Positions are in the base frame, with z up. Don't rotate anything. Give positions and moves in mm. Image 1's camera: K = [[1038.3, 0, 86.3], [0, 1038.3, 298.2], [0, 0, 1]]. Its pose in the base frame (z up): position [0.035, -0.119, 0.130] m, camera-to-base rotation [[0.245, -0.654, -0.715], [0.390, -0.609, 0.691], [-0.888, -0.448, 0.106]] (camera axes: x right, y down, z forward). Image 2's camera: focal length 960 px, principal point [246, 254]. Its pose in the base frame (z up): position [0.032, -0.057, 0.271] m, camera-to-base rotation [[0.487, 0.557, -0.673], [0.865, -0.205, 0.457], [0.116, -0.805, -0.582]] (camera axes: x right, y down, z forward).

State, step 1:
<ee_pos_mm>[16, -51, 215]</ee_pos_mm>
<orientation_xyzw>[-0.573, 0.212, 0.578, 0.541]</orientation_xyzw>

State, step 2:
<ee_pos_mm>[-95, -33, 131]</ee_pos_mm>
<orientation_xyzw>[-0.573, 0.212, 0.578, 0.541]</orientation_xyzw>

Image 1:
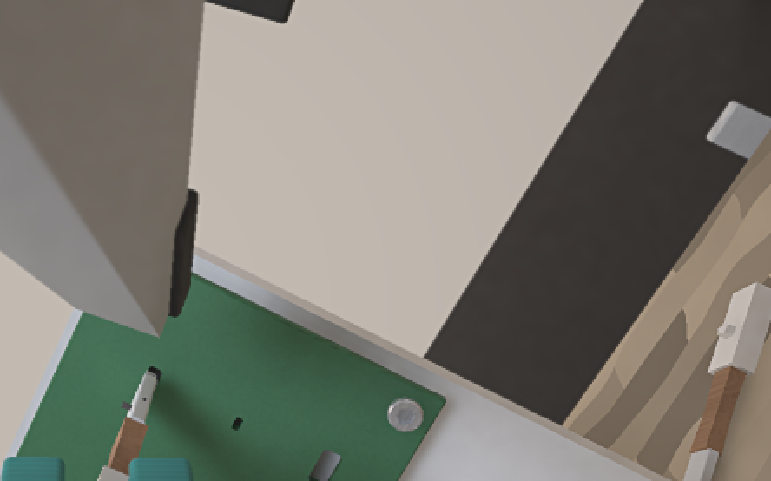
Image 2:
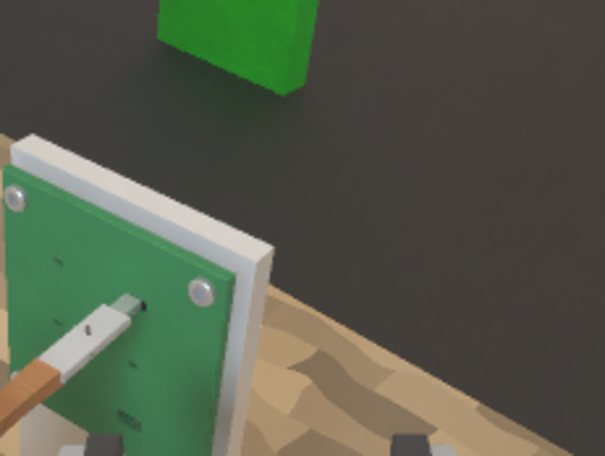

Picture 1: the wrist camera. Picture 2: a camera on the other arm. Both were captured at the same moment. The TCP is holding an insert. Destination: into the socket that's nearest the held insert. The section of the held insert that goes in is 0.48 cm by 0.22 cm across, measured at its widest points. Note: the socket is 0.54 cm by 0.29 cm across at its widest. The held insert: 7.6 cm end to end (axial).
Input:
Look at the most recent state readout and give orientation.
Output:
[-0.573, 0.212, 0.578, 0.541]
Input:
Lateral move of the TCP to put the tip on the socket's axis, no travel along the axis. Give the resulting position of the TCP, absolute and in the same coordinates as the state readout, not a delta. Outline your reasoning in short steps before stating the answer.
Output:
Now at [-95, -33, 131]
Move by [1, 0, 0]
x: -95 + 1 = -94
y: -33 + 0 = -33
z: 131 + 0 = 131
Final answer: [-94, -33, 131]
